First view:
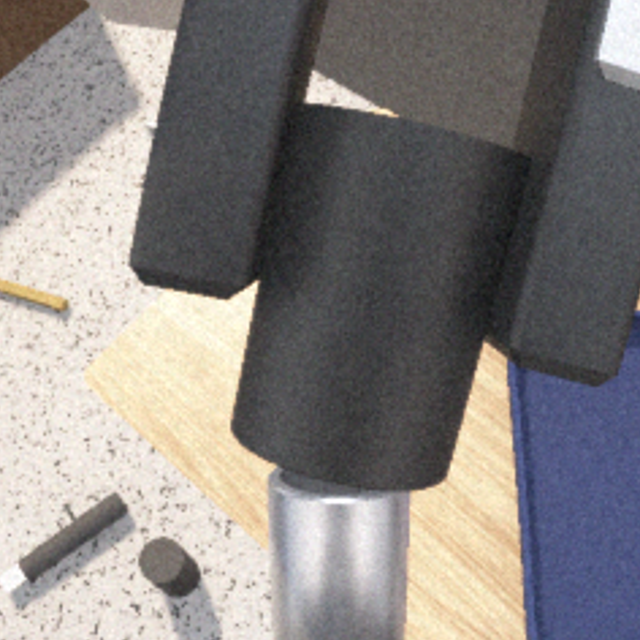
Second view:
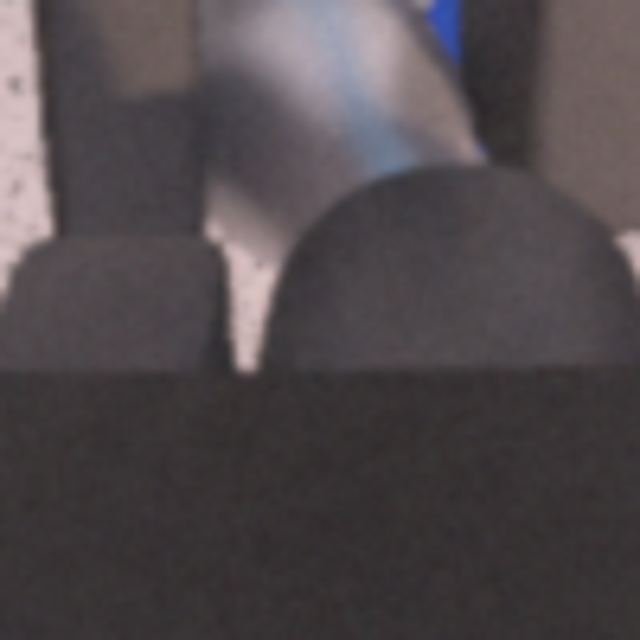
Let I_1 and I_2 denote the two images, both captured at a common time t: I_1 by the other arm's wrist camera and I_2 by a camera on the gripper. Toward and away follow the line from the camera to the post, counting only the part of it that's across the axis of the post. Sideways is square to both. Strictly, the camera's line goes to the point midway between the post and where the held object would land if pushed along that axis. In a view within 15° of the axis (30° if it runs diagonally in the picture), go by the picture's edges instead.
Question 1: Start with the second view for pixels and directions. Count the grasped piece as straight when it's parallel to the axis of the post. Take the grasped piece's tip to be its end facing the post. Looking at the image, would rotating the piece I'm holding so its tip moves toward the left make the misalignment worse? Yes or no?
No
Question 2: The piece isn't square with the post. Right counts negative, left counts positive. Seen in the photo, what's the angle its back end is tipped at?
11°
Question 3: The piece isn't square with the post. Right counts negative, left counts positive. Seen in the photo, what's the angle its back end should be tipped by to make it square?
-11°
